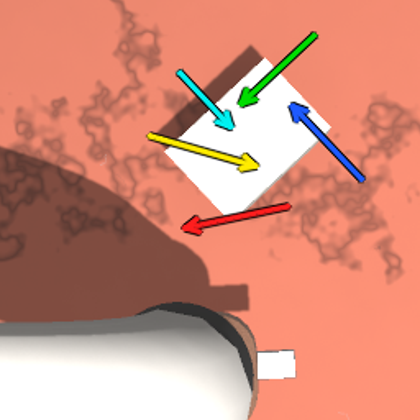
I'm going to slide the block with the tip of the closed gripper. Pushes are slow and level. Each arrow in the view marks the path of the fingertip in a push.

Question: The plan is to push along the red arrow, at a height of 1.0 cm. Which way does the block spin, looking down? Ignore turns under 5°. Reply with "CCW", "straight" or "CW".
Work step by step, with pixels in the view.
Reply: The push goes from [287, 206] to [185, 228].
In the view, it goes mostly left.
The center of mass is at [249, 142].
The push's line passes below the center of mass.
Pushing left, below the center of mass, turns it clockwise.
Answer: CW
